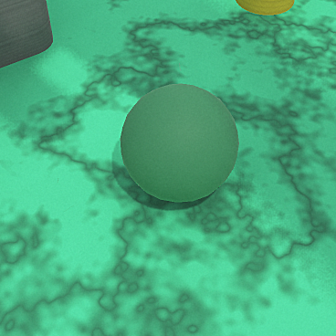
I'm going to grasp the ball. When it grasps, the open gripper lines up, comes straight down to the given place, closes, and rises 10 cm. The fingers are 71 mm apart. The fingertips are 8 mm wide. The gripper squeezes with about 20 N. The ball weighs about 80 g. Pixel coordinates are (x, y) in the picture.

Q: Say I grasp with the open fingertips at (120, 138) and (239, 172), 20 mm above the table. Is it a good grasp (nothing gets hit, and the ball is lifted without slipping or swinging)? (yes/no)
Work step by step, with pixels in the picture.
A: Way in: clear.
The fingers overlap it by 43 mm from their tips.
Width at the pads: 63 mm
Once gripped, the pads press on it head-on.
Weight: about 80 g
Center of mass: (179, 143), 1 mm horizontally from the middle of where it's gripped
The pads can hold that.
Answer: yes
